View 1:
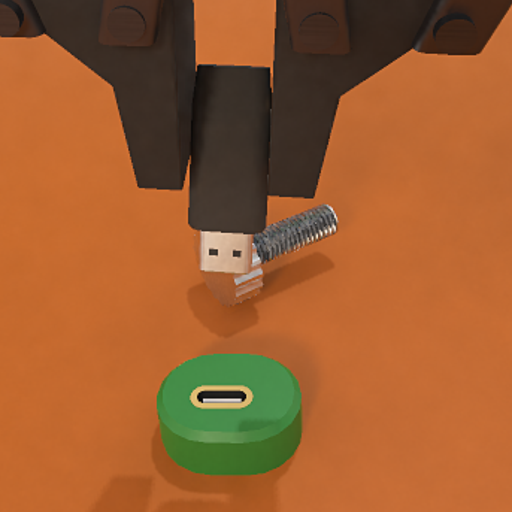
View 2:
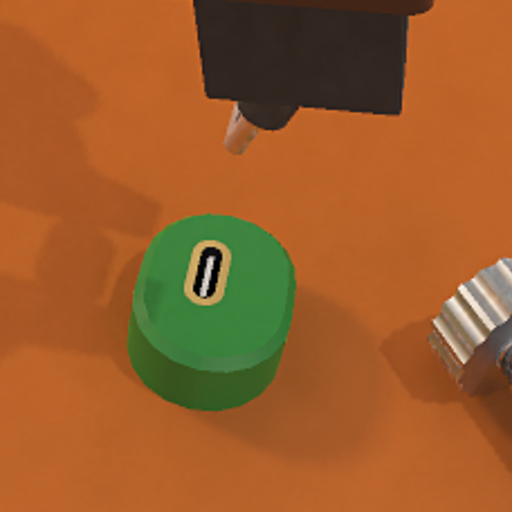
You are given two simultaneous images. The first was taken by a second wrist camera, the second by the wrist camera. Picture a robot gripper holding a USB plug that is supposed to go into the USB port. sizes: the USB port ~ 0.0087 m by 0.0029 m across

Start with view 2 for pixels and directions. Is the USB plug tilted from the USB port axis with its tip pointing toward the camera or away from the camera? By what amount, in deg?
Away, 5.8°
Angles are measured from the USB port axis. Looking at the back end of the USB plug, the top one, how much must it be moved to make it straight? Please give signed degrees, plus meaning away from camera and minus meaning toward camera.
+5.8°
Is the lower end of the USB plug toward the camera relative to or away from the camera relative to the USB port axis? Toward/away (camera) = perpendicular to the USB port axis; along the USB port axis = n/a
Toward
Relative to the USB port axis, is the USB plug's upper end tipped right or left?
Right
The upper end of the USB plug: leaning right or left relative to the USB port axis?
Right
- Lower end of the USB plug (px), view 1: (225, 270)
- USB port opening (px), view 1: (221, 396)
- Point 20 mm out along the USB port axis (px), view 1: (212, 305)
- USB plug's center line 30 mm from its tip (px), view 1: (233, 79)
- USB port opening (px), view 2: (208, 272)
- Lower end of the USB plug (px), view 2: (238, 128)
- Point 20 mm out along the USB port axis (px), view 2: (232, 157)
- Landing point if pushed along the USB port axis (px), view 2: (204, 287)
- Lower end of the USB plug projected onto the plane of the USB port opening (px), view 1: (236, 396)
